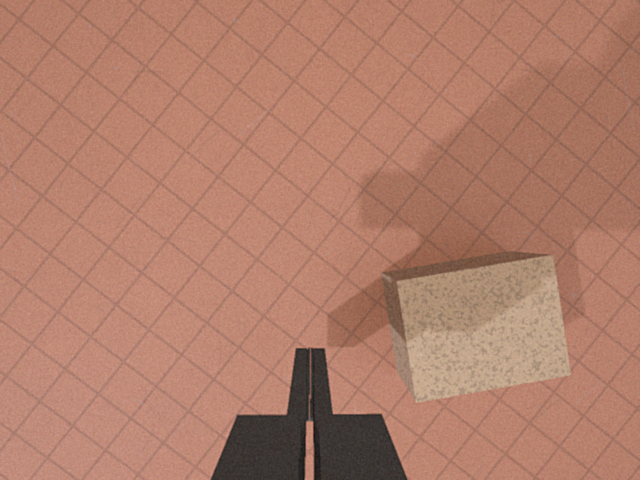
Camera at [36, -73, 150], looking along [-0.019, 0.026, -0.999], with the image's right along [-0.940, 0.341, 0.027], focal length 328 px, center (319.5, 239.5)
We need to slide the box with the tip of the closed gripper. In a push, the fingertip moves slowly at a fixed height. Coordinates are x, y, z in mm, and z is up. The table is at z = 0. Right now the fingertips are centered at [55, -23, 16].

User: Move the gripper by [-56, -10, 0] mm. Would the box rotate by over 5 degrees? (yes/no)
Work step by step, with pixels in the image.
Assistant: The push goes from [310, 365] to [430, 296].
In the image, it goes mostly right.
The center of mass is at [467, 319].
The push's line passes above the center of mass.
Pushing right, above the center of mass, turns it clockwise.
Answer: yes
